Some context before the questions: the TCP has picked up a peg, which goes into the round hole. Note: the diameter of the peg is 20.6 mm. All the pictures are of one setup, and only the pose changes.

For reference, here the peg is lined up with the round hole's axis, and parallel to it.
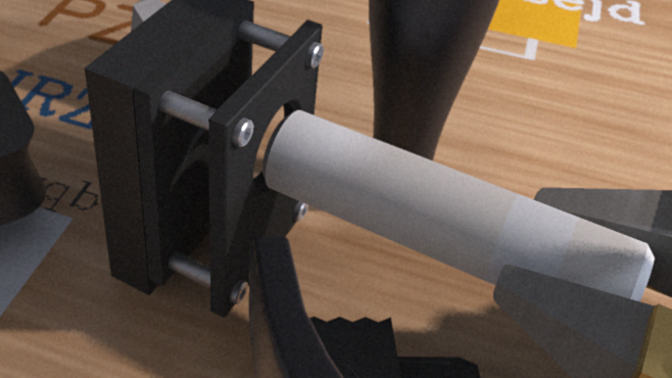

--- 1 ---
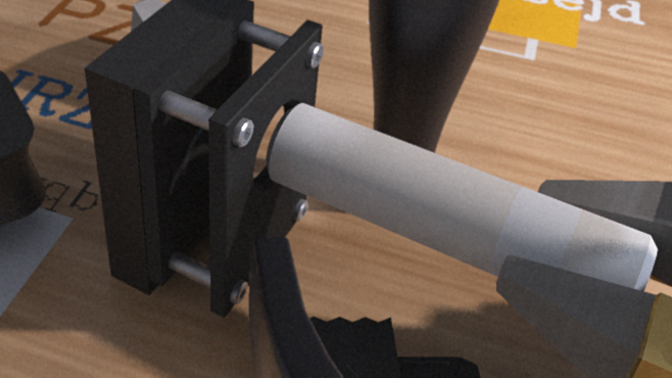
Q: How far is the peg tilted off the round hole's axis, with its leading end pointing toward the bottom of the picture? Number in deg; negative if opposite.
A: 0

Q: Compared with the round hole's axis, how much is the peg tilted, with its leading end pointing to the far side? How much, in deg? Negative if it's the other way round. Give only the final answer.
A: 0

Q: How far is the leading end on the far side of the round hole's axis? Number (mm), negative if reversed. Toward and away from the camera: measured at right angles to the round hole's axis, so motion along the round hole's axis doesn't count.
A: 0.5
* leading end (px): [282, 139]
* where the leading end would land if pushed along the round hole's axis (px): [281, 139]
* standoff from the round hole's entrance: 0.2 mm

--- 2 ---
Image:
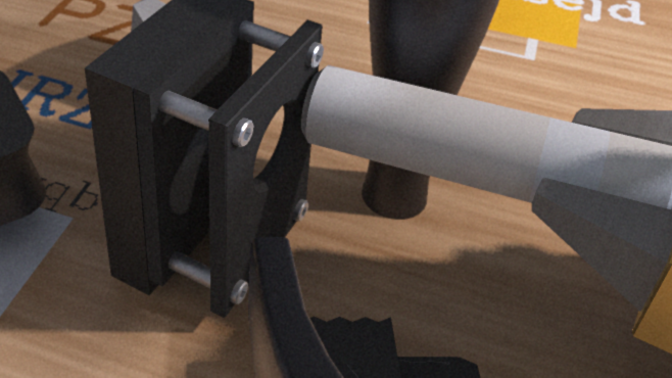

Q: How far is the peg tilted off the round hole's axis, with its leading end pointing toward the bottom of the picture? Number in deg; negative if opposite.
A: 7

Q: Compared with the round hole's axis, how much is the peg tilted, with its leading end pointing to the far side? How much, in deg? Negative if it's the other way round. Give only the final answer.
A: -4

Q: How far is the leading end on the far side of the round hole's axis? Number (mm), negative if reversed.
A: 8.8
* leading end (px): [312, 102]
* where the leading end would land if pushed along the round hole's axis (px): [308, 101]
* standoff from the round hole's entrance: 1.2 mm

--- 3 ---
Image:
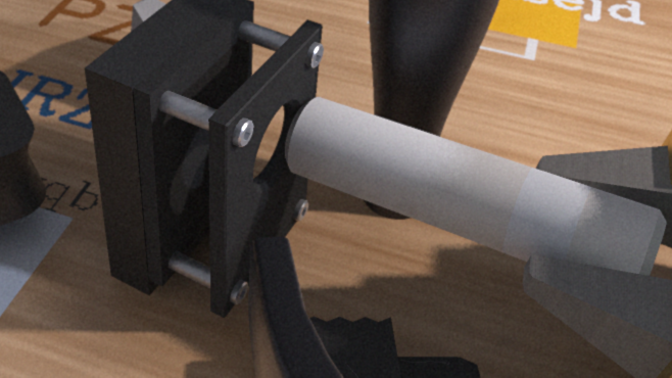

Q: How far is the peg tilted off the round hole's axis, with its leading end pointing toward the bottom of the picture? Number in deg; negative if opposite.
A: 2

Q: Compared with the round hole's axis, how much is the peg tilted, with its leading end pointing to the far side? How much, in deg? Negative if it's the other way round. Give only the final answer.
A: 3

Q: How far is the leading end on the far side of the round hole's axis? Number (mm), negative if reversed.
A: 9.3
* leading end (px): [300, 132]
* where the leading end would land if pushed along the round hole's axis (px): [297, 131]
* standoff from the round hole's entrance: 0.9 mm
